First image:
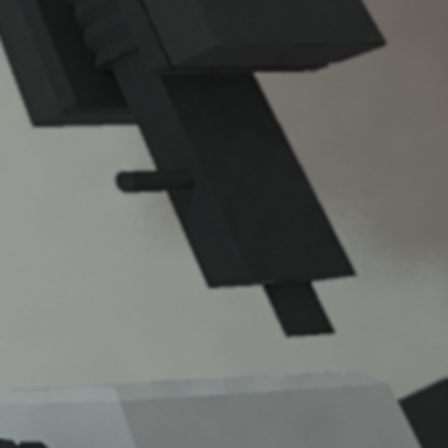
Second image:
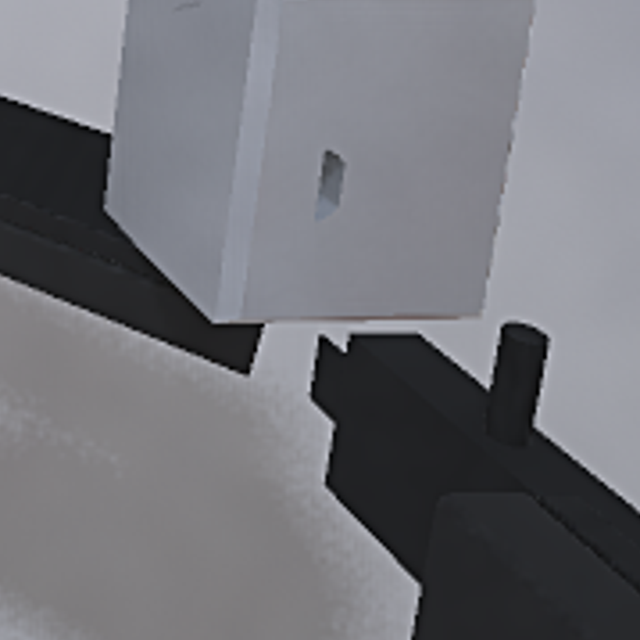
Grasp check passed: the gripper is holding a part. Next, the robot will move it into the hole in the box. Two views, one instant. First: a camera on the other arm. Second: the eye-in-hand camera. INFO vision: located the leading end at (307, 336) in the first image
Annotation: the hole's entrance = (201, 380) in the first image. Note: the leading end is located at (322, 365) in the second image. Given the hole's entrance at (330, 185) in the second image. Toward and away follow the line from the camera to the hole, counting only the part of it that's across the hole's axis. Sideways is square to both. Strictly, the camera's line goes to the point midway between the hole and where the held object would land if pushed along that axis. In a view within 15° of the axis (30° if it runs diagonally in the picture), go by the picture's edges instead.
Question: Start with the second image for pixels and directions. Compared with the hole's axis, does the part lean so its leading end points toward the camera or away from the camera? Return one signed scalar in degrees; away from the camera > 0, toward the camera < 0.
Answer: 0
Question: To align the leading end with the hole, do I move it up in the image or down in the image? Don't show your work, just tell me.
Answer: Up
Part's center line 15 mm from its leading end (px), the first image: (230, 174)
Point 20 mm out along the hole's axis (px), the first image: (112, 160)
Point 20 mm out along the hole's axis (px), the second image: (574, 367)
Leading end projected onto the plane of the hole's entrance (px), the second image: (293, 338)
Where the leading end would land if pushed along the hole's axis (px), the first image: (324, 372)
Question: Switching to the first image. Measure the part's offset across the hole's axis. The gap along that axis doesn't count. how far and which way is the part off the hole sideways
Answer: 8.2 mm right
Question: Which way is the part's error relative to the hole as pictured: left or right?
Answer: Right
